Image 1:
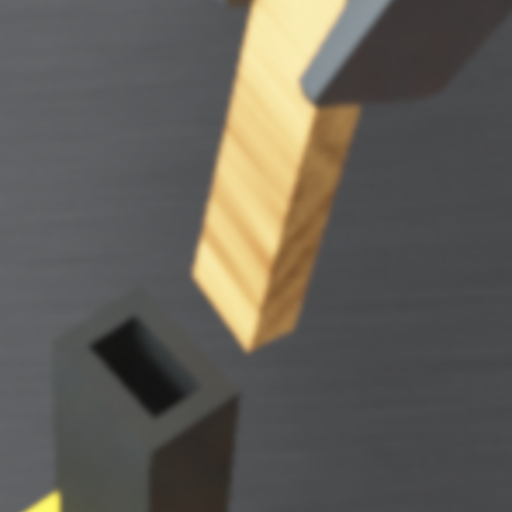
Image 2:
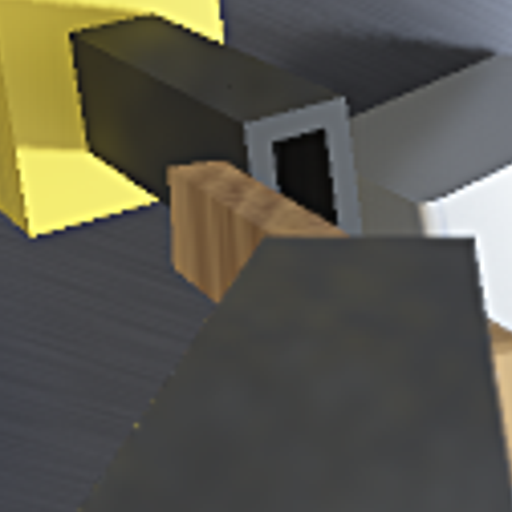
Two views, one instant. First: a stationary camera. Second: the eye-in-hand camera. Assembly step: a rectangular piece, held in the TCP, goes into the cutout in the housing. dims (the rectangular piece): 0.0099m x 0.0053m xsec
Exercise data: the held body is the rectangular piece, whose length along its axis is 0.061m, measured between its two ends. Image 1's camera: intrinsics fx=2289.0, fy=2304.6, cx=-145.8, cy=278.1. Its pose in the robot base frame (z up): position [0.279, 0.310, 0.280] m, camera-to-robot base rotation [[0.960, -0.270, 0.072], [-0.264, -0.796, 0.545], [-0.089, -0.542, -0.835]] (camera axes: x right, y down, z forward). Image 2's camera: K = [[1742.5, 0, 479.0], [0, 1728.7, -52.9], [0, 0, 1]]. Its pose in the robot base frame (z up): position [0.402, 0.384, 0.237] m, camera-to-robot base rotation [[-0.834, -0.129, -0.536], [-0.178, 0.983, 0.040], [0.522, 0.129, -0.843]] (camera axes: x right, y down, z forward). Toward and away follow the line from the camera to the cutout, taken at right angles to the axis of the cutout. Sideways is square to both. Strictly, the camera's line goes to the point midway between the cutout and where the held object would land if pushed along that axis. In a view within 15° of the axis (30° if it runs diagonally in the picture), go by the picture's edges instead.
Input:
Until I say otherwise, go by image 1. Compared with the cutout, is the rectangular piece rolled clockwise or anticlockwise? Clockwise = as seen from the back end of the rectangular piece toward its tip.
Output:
Clockwise

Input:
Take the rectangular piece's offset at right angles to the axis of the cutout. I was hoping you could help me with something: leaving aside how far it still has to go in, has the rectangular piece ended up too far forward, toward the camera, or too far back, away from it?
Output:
back

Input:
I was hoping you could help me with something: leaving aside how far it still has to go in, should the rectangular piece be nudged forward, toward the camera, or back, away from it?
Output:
forward
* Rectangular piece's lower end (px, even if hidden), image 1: [242, 304]
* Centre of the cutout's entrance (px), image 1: [144, 366]
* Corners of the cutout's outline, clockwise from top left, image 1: [87, 345], [135, 314], [202, 387], [154, 420]
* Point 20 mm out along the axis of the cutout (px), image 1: [148, 253]
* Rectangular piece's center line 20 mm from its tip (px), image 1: [272, 189]
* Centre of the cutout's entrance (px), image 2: [305, 184]
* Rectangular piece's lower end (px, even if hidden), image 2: [196, 212]
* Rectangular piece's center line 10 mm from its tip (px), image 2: [231, 237]
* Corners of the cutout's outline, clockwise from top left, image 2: [271, 142], [325, 127], [338, 225], [285, 241]
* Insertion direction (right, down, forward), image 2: [-0.52, -0.13, 0.84]
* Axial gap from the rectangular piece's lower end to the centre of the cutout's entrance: 0.5 mm
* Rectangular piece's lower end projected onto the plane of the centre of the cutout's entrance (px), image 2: [194, 211]
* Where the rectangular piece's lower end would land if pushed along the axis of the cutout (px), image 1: [242, 307]

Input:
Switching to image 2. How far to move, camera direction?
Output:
8.9 mm away from the camera.

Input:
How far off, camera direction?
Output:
8.9 mm too close to the camera.
